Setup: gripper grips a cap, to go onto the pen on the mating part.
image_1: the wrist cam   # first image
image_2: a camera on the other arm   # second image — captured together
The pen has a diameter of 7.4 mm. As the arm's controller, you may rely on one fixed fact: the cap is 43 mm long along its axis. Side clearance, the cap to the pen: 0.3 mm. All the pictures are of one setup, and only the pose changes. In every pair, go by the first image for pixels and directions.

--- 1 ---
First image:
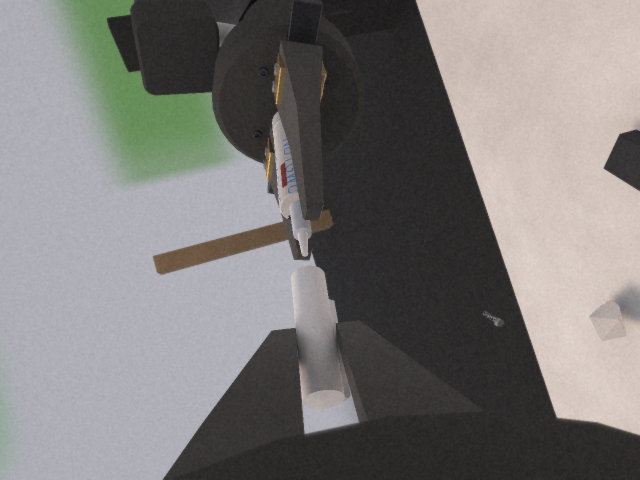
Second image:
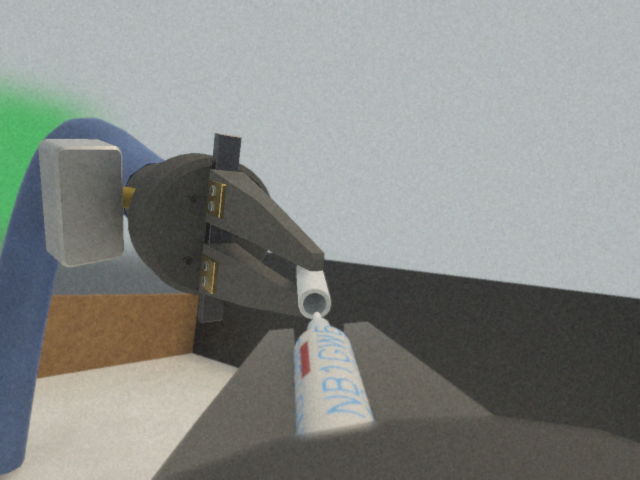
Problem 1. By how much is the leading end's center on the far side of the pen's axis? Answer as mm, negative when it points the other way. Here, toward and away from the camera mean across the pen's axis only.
0.0

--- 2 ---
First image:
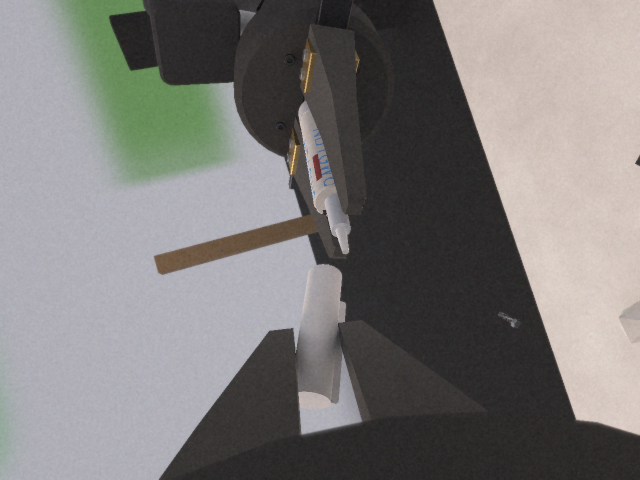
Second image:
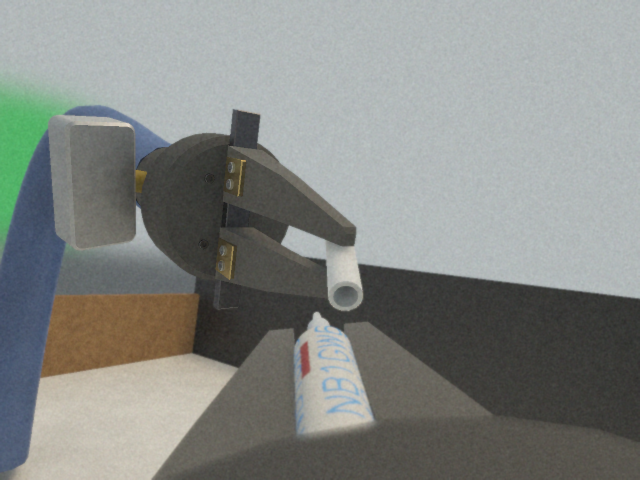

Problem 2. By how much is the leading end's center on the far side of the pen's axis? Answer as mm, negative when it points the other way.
7.6

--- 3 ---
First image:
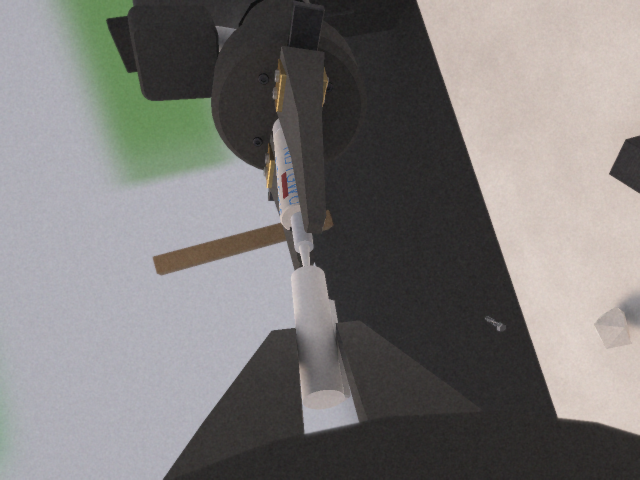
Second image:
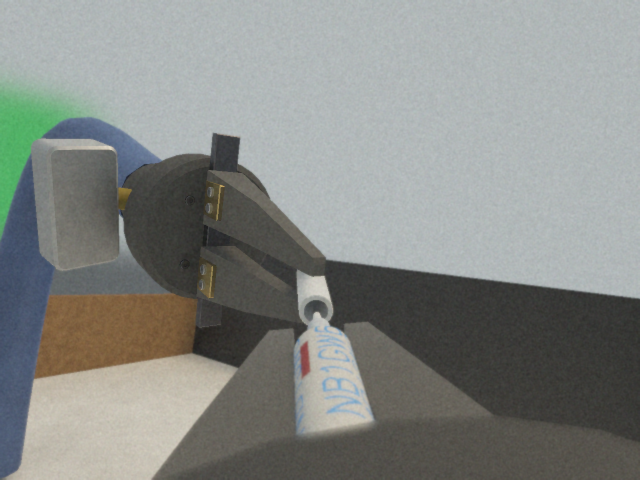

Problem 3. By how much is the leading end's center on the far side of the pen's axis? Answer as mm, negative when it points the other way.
0.0

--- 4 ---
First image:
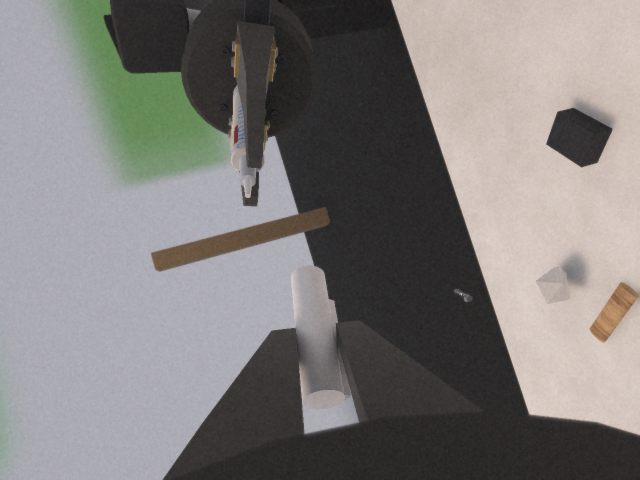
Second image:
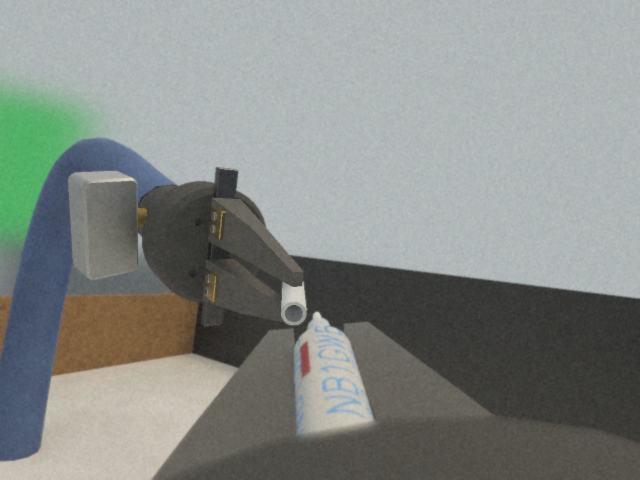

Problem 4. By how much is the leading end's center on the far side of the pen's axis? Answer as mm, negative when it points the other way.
-5.1

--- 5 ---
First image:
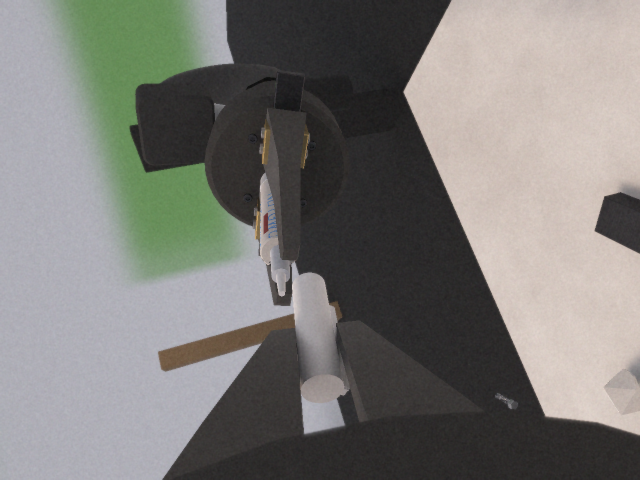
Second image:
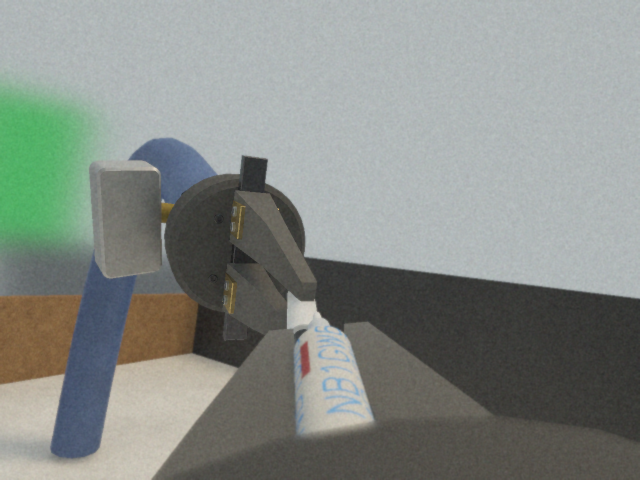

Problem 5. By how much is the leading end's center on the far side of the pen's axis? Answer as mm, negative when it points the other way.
-2.8
